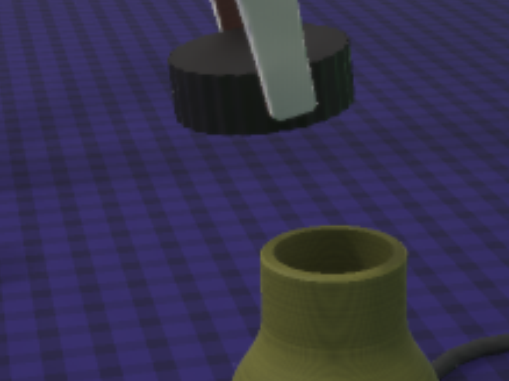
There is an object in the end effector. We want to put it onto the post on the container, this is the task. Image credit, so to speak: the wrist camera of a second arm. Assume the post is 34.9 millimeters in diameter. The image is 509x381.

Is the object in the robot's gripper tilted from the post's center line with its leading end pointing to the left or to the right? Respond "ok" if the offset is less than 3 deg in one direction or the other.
right
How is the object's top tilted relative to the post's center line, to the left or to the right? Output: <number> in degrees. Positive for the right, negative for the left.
-5
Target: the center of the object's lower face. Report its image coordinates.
(264, 105)
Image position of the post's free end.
(333, 250)
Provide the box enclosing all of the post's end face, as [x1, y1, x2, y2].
[262, 225, 404, 278]
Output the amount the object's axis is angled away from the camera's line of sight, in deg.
73
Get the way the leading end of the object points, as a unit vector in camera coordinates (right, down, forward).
[0.11, 0.93, 0.36]
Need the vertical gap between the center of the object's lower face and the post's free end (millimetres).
36.6
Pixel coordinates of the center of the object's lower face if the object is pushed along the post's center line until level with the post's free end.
(268, 255)
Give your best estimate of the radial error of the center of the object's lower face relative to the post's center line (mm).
15.4
